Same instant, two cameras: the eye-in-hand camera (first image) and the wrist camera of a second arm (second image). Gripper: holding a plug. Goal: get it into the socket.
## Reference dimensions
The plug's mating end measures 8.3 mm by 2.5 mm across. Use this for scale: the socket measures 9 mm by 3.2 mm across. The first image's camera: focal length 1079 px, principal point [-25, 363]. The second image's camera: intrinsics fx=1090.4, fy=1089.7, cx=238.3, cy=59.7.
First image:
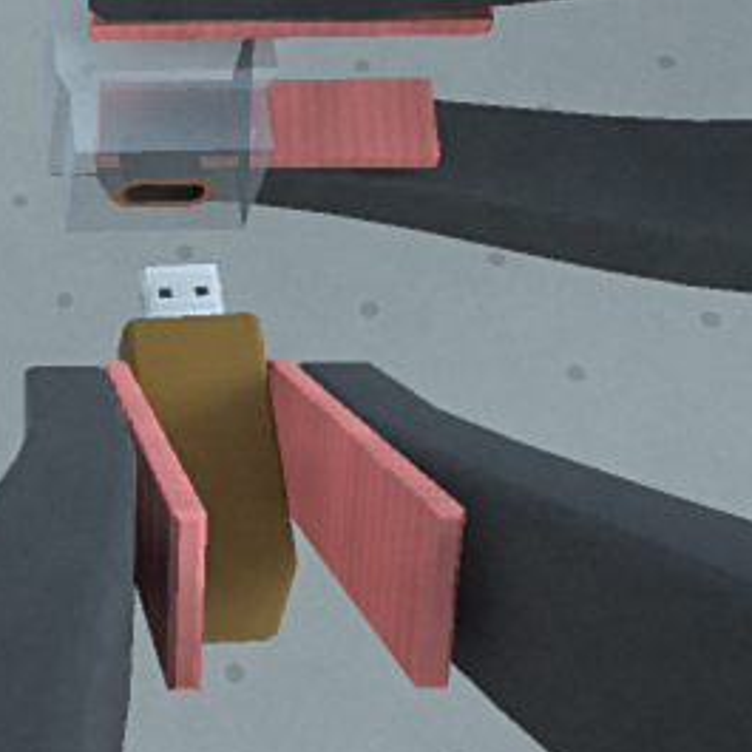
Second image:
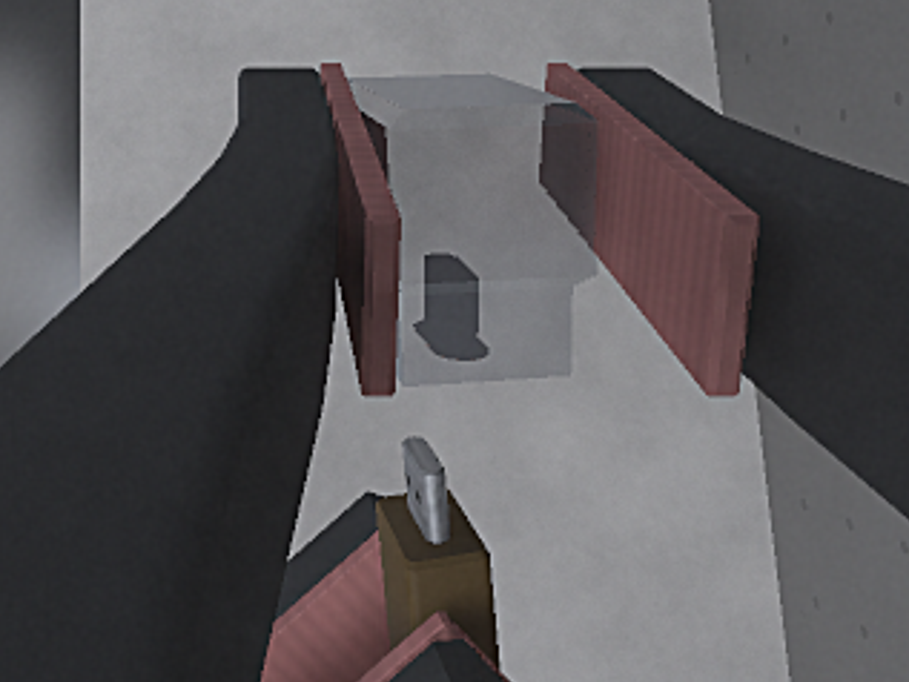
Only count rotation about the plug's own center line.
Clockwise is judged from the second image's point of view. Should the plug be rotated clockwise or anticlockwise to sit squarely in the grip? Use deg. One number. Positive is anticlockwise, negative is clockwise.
-0.2
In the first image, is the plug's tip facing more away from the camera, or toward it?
away
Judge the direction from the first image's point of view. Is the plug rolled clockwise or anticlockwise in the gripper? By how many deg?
0.2 degrees clockwise
